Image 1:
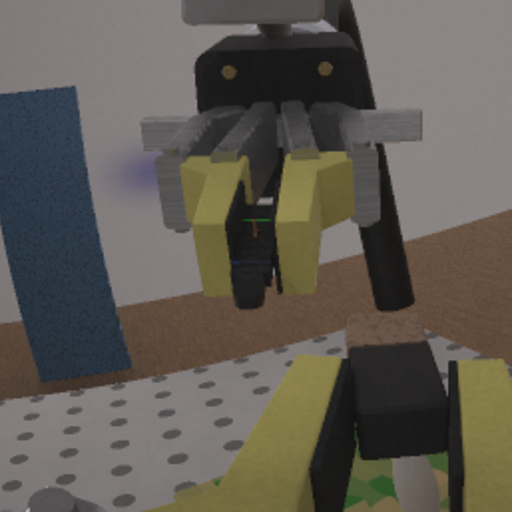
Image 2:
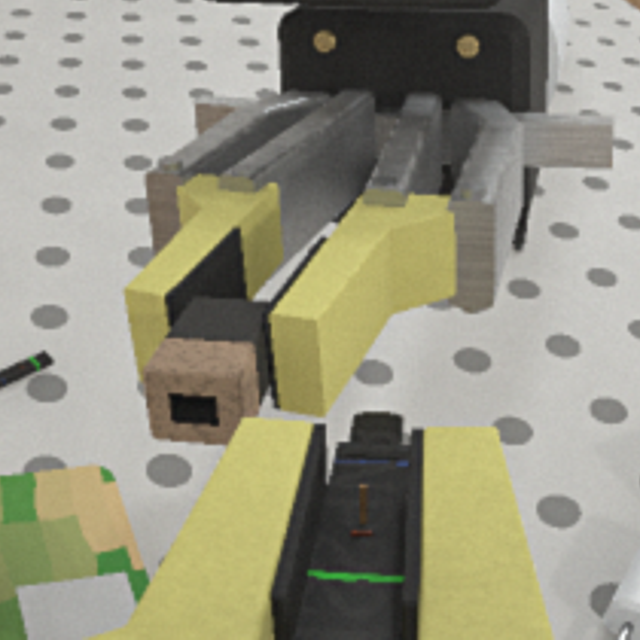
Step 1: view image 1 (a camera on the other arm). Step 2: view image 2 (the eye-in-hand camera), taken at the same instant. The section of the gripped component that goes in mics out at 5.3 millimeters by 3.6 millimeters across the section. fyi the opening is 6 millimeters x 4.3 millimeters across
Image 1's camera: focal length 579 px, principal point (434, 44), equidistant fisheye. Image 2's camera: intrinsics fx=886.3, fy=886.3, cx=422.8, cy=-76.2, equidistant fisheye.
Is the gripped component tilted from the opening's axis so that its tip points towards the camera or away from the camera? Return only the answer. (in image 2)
Away
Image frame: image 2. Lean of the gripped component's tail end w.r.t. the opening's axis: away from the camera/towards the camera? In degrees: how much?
Towards, 2°
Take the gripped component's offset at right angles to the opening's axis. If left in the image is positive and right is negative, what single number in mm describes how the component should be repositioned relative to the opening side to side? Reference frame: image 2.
+20.3 mm
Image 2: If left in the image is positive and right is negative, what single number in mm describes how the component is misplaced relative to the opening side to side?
-20.3 mm
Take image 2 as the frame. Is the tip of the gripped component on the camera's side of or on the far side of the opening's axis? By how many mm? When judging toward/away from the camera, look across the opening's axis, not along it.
Camera's side, 10.5 mm
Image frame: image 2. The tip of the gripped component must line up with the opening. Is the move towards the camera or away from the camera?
Away
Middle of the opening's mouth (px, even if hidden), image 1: (382, 336)
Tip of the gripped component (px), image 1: (246, 304)
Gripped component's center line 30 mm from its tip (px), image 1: (259, 227)
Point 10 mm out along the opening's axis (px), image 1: (375, 306)
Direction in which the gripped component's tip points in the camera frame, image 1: [0.20, 0.15, -0.97]
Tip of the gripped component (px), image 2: (379, 419)
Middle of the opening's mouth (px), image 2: (193, 409)
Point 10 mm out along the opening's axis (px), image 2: (171, 452)
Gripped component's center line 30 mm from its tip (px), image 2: (356, 588)
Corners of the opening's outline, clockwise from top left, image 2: (167, 392), (216, 396), (219, 426), (171, 422)
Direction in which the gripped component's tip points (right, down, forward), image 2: [0.02, 0.06, 1.00]
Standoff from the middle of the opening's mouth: 6.1 mm
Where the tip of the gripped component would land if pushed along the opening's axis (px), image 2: (382, 393)
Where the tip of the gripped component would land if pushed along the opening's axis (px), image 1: (243, 324)
